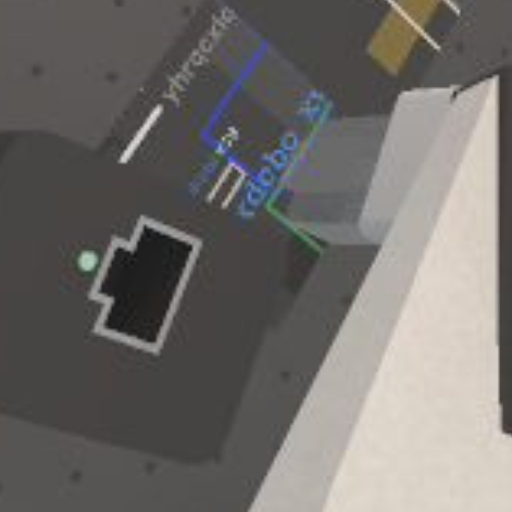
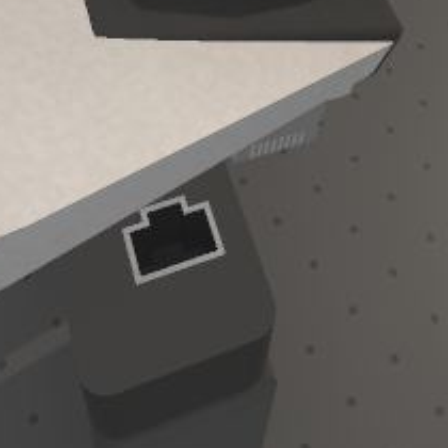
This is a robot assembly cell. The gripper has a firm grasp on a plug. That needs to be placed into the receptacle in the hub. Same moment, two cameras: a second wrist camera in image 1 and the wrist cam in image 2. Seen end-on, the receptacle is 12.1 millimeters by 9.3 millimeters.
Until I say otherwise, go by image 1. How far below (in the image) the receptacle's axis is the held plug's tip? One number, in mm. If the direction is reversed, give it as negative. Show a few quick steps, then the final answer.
Tip at (323, 181), receptacle at (149, 284)
Gap along the axis ≈ 26.3 mm
Pushed straight in, it lands at (195, 177)
Its miss has a component of 110.6 px toward the top of the picture
Scale that way ≈ 8.57 px/mm
Offset = 110.6 / 8.57 = 12.9 mm
Answer: -12.9
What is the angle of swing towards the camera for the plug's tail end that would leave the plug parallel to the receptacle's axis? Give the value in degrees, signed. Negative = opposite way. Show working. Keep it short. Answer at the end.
If it were straight, the plug would be seen about 36° from end-on
It's seen about 38° from end-on
Its tail end leans 38 - 36 = 2° further from the camera, so its tip points nearer to the camera
Answer: 2
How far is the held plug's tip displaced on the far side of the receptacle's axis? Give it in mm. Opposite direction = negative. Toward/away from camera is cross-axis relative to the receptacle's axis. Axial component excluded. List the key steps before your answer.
Image 1: tip at (323, 181), receptacle at (149, 284)
Image 2: tip at (266, 131), receptacle at (173, 241)
Let g be the gap along the axis, d the offset away from image 1's camera, and s the offset downward in image 1
s ≈ -12.9 mm
In image 1 it looks 15.4 mm out along the axis: 0.49 g + 0.87 d + 0.07 s = 15.4
In image 2 it looks 12.9 mm out along the axis: 0.39 g - 0.8 d - 0.45 s = 12.9
Solving: g = 26.3 mm, d = 3.9 mm
Answer: 3.9
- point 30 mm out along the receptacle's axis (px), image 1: (297, 305)
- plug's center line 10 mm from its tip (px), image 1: (384, 180)
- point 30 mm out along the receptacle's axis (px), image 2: (169, 144)
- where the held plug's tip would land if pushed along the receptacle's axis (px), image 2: (256, 215)
